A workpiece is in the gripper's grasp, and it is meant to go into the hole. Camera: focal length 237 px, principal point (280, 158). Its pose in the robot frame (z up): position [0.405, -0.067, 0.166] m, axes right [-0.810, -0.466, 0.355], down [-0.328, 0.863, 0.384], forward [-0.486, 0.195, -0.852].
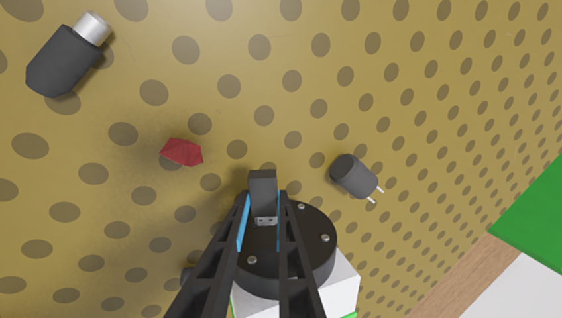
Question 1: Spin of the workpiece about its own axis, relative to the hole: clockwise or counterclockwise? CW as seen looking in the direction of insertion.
clockwise
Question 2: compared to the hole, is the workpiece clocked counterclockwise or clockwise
clockwise
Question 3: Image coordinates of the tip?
(266, 223)
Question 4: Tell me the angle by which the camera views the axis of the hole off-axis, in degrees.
50
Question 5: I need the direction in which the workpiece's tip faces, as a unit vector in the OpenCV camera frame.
[0.04, 0.89, 0.45]
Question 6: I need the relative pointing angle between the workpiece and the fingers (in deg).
86
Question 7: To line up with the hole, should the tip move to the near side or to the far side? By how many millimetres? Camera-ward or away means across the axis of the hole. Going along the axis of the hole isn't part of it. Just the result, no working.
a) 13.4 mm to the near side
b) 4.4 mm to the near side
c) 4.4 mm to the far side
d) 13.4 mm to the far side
d
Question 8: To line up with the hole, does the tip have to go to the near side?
no
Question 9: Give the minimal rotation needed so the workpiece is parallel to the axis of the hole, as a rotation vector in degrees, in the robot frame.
[1, 1, -2]
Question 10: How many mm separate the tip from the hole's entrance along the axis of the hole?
11.8 mm
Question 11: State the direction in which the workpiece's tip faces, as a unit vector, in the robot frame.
[-0.55, 0.84, -0.03]
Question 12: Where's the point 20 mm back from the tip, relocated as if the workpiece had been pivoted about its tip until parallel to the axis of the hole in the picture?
(265, 196)
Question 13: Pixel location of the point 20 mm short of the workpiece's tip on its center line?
(264, 197)
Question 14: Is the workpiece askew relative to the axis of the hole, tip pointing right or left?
right
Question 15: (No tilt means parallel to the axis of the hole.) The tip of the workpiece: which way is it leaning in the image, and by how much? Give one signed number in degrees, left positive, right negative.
-2°
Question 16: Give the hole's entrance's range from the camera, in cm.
17.2 cm
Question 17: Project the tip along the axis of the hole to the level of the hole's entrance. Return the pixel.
(267, 237)
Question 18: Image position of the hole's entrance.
(259, 224)
